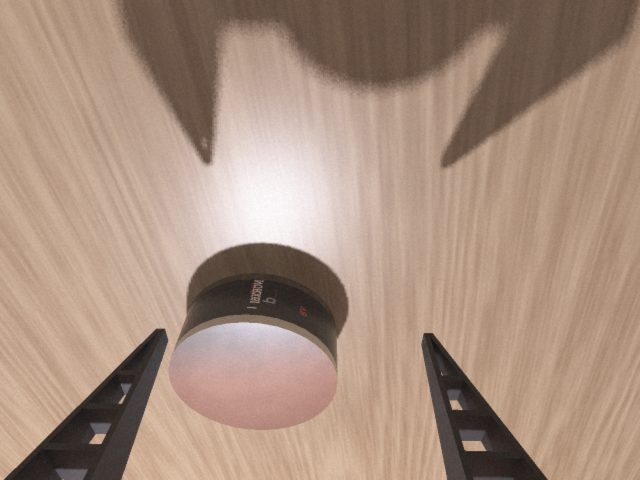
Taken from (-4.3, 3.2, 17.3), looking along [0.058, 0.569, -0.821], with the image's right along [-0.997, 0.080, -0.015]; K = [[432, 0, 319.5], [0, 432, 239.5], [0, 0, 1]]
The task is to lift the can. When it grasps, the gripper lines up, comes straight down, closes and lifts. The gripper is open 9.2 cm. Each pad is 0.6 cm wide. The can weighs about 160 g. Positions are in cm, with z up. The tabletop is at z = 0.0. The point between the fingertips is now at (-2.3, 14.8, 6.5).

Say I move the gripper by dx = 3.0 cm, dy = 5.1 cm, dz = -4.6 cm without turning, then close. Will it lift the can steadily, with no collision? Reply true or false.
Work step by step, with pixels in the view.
Open fingertips: (165, 339) and (343, 342)
Their height above the table: 1.9 cm
Way in: clear.
The fingers overlap it by 1.6 cm from their tips.
Width at the pads: 8.2 cm
Once gripped, the pads press on it about 10° from head-on.
Weight: about 160 g
Center of mass: (258, 354), 1.3 cm horizontally from the middle of where it's gripped
The pads can hold that.
Answer: true
